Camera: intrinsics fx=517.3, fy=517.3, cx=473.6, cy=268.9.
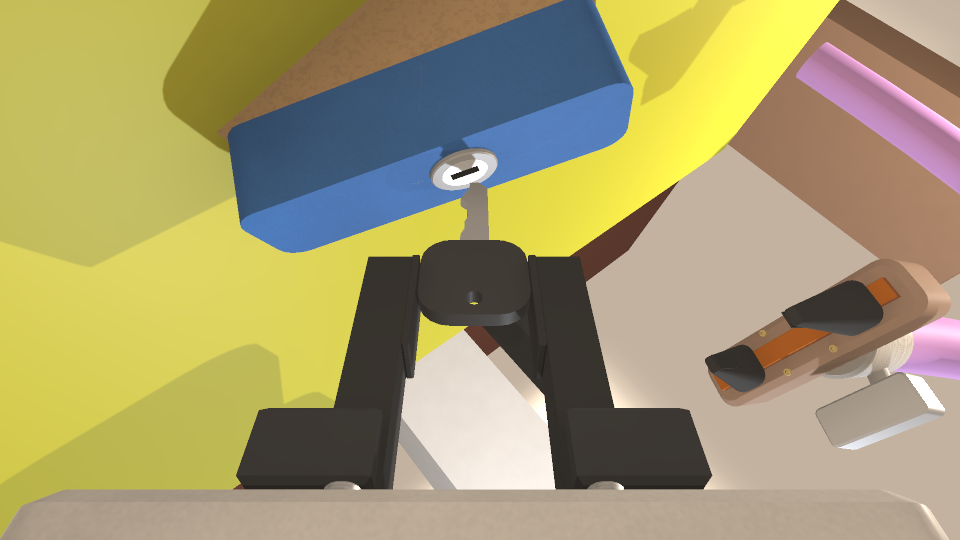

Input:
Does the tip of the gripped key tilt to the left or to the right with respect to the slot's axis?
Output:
right
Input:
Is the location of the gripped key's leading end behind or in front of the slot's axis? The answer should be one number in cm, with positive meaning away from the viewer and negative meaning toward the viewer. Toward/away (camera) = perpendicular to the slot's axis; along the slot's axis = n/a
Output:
0.17
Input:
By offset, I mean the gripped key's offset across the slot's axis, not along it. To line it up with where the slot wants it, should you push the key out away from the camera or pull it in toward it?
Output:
Pull in
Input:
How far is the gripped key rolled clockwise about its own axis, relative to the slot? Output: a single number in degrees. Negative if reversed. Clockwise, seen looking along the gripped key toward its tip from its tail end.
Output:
16
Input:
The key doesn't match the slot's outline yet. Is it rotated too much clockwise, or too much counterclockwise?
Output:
It's rotated too much clockwise.
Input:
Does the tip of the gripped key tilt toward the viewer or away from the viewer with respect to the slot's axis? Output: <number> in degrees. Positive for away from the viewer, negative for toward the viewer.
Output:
31
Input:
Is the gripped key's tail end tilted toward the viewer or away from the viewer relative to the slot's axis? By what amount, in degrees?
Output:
toward, 31°
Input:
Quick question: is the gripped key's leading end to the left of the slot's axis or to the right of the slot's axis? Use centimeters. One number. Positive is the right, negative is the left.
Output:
0.14
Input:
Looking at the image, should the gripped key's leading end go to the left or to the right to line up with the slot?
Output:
left
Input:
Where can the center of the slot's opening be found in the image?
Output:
(465, 172)
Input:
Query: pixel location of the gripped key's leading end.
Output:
(474, 186)
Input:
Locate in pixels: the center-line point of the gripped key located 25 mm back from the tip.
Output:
(474, 241)
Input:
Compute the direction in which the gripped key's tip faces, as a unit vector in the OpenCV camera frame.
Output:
[0.00, -0.67, 0.74]
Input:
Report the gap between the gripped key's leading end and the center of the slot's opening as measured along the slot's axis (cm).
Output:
0.40 cm
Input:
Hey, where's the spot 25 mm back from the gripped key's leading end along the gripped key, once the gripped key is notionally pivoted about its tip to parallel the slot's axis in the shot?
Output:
(498, 265)
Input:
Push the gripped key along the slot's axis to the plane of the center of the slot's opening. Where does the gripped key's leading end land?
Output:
(470, 174)
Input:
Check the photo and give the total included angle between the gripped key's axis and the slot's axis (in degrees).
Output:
32°
